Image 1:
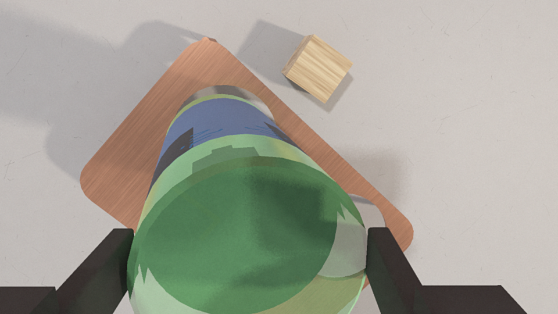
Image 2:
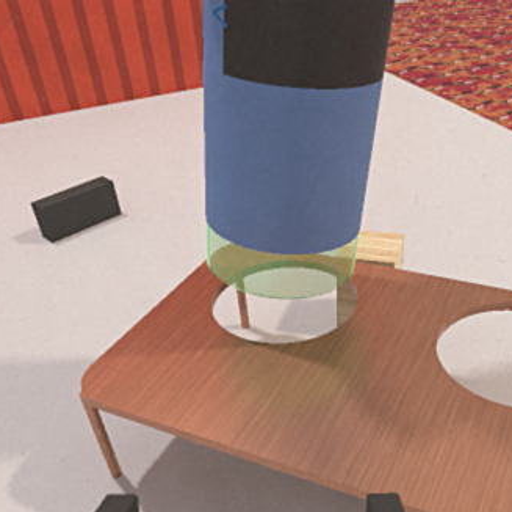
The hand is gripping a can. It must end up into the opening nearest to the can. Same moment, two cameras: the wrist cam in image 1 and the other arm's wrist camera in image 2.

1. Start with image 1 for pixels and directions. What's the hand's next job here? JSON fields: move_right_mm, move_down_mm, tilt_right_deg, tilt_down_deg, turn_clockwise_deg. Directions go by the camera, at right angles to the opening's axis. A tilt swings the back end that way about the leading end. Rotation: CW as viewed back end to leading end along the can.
{"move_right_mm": 0.9, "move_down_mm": -1.5, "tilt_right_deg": -8, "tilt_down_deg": 0, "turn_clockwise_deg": 0}
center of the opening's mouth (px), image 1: [224, 138]
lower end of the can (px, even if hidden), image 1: [221, 148]
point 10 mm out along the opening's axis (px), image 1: [223, 142]
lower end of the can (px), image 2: [280, 262]
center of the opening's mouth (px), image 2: [284, 297]
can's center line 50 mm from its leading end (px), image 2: [288, 148]
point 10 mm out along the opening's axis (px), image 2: [283, 279]
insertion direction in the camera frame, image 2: [0.06, 0.75, 0.66]
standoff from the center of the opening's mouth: 19.7 mm
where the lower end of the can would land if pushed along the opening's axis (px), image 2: [283, 300]
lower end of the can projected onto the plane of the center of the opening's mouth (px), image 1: [223, 140]
